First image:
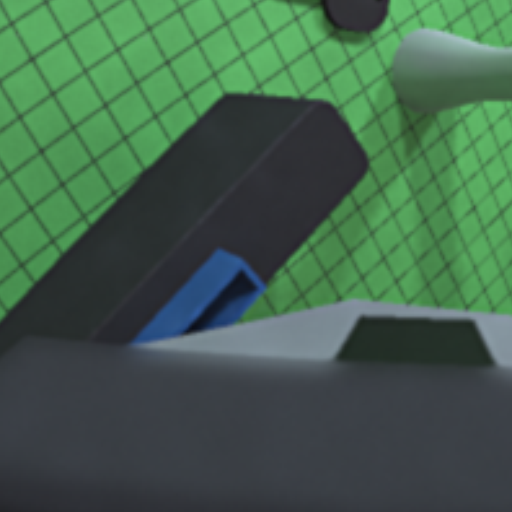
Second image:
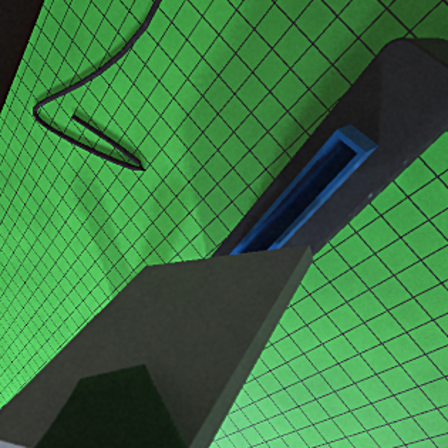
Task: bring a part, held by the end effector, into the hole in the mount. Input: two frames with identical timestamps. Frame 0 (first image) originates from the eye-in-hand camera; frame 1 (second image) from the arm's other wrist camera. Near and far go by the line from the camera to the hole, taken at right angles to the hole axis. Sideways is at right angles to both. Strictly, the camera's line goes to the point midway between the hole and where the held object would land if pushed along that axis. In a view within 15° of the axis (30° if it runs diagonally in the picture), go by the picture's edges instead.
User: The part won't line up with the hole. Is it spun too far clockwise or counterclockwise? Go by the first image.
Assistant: It's spun 38° too far clockwise.
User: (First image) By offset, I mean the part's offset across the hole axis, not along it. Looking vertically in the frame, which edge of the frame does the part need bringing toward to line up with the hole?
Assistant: The bottom edge
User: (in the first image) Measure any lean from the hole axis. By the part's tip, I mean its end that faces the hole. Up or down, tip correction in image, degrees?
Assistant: Up 6°
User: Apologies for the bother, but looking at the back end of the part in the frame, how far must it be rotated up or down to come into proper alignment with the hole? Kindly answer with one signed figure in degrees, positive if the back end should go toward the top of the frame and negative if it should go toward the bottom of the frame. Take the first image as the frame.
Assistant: -6°
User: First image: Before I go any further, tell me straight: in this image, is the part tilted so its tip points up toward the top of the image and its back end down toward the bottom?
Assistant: No
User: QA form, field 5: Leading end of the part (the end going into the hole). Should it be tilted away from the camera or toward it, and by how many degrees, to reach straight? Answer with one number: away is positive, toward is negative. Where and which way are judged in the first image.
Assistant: -10°
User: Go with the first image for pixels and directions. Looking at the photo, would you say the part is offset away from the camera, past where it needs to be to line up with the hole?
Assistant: Yes
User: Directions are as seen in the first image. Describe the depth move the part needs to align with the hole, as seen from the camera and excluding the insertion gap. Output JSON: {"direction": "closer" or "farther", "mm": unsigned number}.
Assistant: {"direction": "closer", "mm": 7.9}
